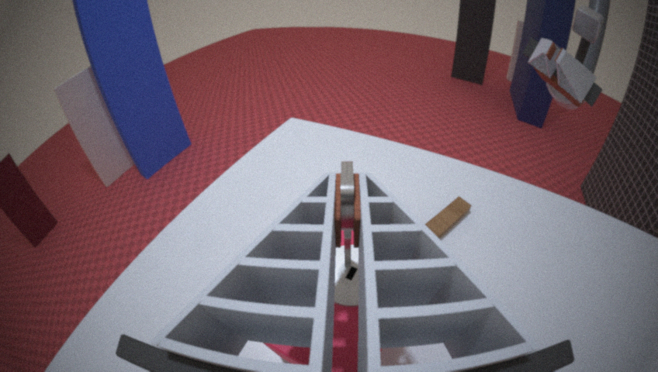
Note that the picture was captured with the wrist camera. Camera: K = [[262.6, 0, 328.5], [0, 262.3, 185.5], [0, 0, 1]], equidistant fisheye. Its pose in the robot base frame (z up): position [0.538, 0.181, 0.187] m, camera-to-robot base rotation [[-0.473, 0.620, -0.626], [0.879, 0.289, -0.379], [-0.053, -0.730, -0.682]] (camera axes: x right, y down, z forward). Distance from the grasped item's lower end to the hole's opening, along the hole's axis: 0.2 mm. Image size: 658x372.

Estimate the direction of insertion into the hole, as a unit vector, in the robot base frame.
[0.00, 0.00, -1.00]
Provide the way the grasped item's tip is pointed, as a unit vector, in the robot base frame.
[0.02, 0.01, -1.00]
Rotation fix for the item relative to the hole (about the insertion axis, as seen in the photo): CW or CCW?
CW
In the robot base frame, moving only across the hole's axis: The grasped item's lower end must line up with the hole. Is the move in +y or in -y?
+y
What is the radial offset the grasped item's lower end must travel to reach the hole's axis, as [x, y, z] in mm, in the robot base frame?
[3.3, 3.4, 0.0]
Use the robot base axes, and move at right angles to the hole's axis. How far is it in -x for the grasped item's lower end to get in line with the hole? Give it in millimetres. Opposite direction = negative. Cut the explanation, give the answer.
-3.3
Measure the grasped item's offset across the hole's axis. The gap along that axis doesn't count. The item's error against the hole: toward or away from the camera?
Away
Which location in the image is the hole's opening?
(351, 273)
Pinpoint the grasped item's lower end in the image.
(347, 264)
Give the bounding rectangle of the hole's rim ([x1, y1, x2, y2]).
[344, 266, 358, 280]
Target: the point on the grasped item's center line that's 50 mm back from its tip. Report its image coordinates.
(347, 174)
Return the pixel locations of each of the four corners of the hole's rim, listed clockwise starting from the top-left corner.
(351, 266), (358, 268), (351, 280), (344, 278)
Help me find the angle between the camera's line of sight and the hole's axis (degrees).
28 deg
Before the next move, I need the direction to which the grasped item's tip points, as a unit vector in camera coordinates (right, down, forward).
[0.06, 0.75, 0.66]
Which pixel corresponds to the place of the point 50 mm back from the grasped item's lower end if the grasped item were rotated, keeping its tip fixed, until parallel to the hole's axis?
(347, 177)
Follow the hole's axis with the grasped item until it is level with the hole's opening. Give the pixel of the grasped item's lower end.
(347, 264)
